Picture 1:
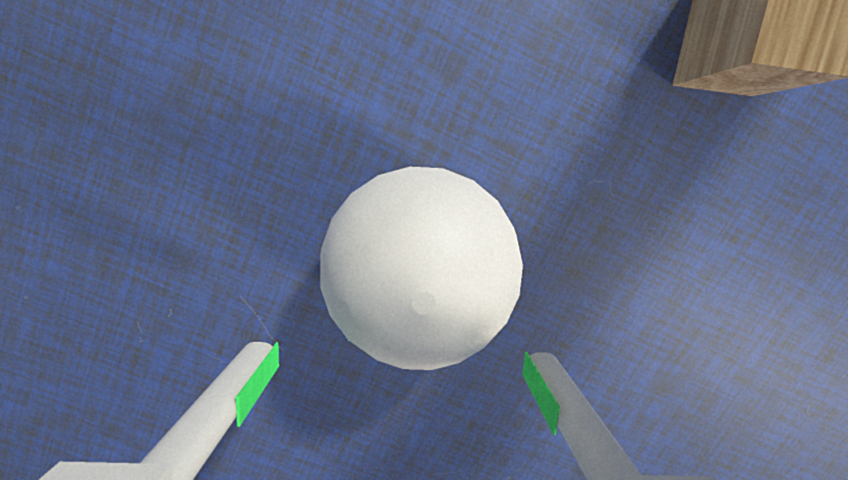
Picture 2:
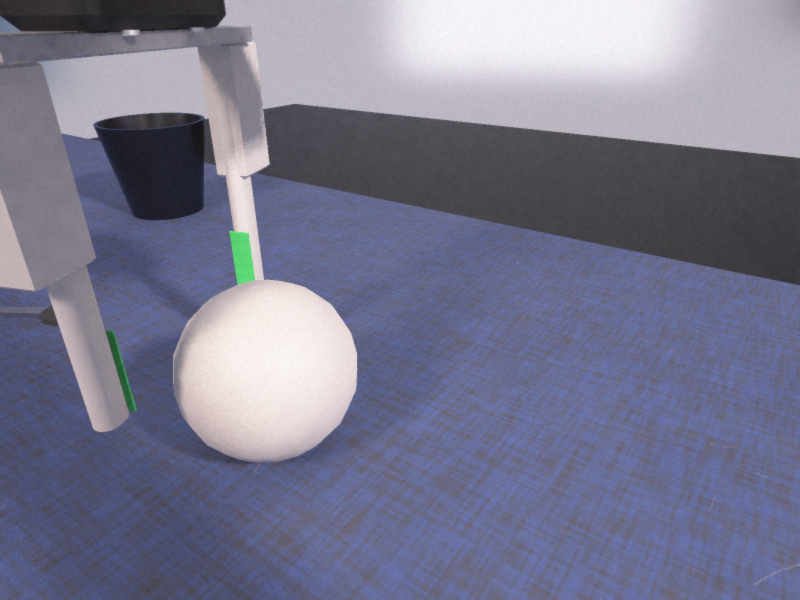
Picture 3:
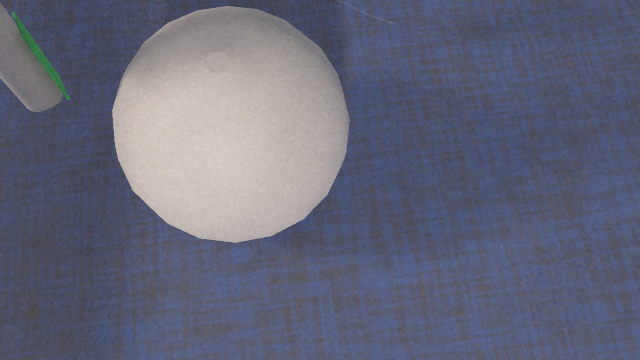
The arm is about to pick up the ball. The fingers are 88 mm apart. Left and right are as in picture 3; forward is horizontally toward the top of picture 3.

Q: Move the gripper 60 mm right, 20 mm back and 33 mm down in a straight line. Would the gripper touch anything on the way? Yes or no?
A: Yes
